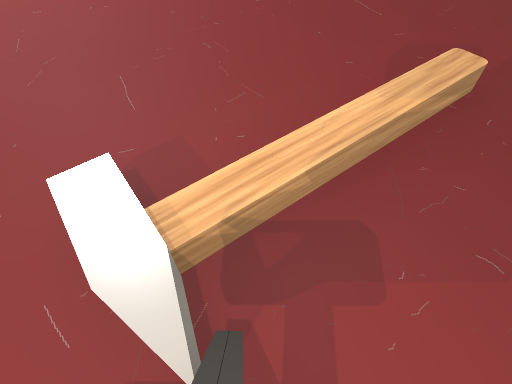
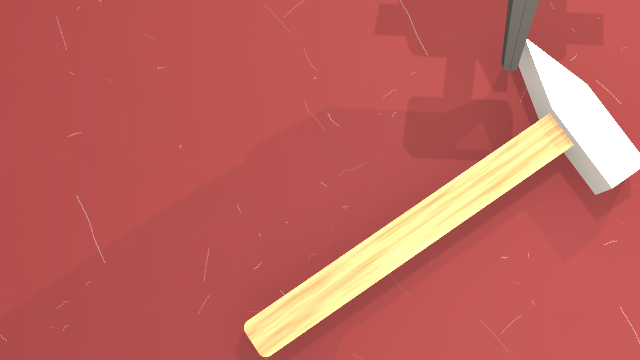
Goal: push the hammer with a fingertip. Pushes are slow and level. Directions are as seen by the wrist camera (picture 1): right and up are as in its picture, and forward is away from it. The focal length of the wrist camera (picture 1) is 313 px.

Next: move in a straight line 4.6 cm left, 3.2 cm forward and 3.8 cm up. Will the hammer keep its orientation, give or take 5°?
No

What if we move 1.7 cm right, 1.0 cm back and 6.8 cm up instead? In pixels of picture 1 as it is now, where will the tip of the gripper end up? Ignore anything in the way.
(287, 113)
